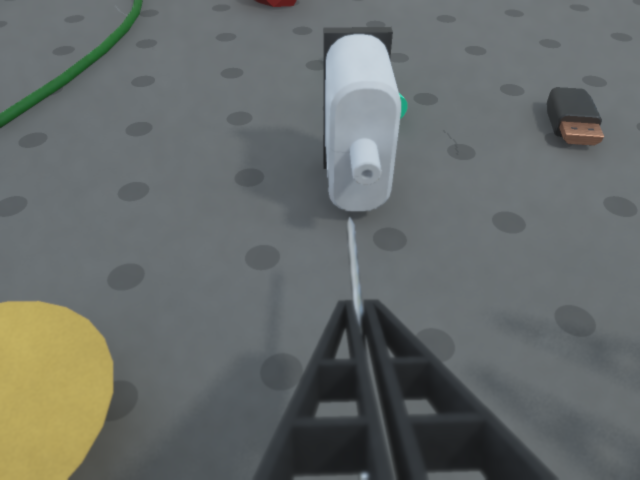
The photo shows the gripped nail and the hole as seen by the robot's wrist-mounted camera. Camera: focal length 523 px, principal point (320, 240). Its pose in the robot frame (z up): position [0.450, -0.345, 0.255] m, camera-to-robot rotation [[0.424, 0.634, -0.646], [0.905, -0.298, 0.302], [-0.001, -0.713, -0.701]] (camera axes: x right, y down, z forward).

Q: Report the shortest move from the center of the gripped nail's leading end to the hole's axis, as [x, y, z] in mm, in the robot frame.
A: [2.4, 5.6, -0.4]

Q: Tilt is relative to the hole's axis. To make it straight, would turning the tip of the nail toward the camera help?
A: Yes

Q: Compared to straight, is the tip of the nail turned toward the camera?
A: No

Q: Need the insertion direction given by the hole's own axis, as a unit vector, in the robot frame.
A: [-0.92, 0.40, 0.00]

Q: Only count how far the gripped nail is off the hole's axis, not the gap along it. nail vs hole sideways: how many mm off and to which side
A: 6 mm, left

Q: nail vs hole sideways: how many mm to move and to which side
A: 6 mm, right

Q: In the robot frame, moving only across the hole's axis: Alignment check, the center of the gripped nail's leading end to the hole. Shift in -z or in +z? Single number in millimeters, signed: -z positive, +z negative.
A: 0

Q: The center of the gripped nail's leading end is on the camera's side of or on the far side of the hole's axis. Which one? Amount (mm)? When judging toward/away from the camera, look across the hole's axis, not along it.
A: camera's side, 1 mm

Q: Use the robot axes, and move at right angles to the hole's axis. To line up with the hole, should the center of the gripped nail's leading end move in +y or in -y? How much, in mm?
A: +y, 6 mm

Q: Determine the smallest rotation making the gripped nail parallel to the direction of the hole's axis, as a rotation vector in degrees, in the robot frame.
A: [1, 2, 1]

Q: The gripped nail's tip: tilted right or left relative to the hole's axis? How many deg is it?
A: 0 degrees
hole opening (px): (367, 174)
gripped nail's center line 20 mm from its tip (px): (354, 275)
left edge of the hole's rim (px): (361, 175)
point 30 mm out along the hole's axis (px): (379, 252)
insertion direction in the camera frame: [-0.03, -0.70, 0.71]
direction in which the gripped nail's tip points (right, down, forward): [-0.02, -0.67, 0.74]
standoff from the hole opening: 18 mm
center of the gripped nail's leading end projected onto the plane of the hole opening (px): (345, 173)
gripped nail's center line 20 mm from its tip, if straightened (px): (355, 277)
